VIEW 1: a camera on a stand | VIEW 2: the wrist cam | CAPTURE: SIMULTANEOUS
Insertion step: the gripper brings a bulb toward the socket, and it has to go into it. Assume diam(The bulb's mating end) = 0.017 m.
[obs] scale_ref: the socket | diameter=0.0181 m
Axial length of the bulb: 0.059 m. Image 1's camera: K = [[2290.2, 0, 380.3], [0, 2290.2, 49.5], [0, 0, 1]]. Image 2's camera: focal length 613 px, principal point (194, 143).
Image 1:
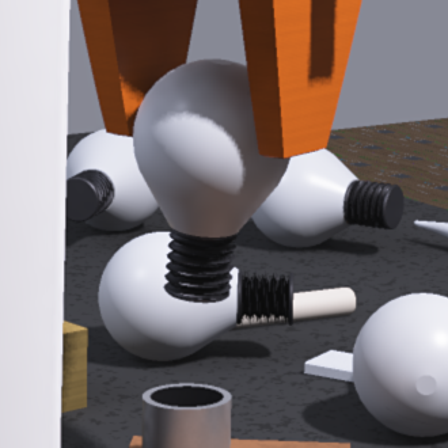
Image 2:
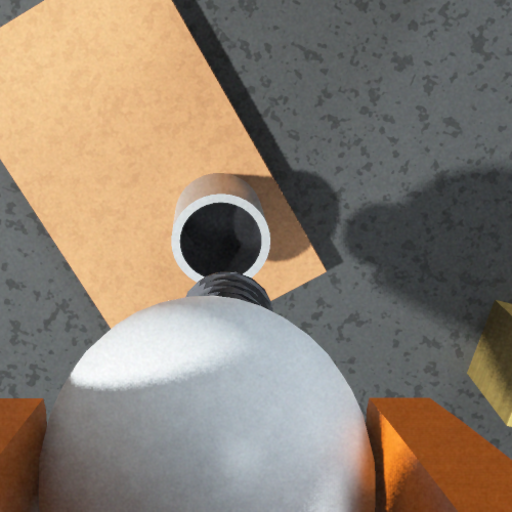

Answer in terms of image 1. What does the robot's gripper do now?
Swing the bulb's tail end 5° left and 4° away from the camera, pivoting on its leading end. Move the bulb 2.0 mm left and 4.0 mm toward the camera. Then guide it straight in.

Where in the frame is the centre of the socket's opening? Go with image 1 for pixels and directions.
(187, 396)

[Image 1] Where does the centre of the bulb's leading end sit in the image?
(196, 292)

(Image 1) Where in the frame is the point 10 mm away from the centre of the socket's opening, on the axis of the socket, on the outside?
(187, 357)

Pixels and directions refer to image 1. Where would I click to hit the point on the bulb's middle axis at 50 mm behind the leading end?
(217, 96)

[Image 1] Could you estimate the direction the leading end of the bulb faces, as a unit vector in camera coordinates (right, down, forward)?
[-0.12, 0.97, 0.20]

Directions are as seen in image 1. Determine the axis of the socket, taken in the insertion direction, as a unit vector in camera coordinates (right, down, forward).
[-0.03, 0.99, 0.14]

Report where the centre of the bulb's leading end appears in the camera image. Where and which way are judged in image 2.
(228, 313)

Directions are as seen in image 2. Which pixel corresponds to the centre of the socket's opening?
(220, 241)

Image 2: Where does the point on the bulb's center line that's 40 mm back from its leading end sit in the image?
(205, 466)

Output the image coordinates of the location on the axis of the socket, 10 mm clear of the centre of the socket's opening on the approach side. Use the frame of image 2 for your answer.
(222, 258)

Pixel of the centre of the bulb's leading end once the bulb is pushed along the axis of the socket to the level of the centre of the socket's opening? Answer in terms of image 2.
(223, 260)

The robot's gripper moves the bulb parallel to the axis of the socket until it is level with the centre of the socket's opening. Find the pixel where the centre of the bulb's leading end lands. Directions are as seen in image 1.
(195, 391)

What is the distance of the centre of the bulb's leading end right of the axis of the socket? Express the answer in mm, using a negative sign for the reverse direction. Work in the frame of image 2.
0.3
